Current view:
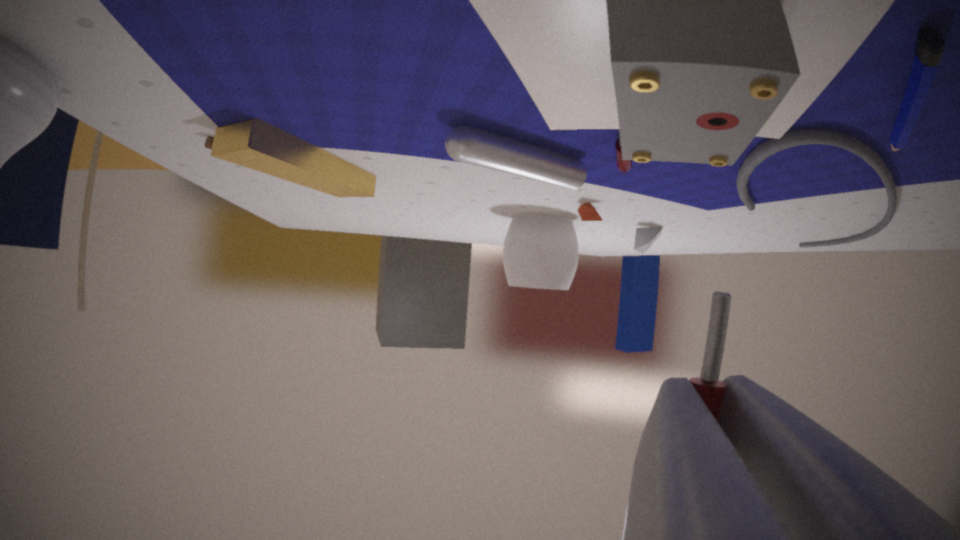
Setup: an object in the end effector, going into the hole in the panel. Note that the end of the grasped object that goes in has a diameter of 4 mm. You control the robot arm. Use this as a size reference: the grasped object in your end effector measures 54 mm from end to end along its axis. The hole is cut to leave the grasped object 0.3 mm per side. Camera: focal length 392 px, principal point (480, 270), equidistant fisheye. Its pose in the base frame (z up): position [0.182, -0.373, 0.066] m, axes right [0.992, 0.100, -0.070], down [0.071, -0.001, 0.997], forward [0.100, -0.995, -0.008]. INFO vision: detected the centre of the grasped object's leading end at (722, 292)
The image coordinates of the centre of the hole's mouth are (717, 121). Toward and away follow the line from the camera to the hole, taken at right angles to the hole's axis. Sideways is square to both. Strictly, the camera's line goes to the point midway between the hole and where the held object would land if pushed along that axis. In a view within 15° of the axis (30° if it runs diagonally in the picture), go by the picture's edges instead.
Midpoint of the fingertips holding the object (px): (693, 406)
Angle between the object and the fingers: 68 degrees
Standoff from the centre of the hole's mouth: 35.6 mm
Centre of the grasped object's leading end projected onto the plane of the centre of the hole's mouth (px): (719, 120)
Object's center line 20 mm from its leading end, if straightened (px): (710, 391)

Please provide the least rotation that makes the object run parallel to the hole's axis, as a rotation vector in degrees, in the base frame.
[0, 3, 0]

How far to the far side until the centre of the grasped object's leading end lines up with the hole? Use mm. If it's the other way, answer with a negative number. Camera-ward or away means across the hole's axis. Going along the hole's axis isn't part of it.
0.7

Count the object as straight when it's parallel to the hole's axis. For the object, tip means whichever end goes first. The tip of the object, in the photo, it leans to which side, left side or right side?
right

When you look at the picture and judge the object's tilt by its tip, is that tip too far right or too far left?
The tip is too far right.

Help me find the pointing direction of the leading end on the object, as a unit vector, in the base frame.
[0.05, 0.01, -1.00]
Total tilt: 3 degrees
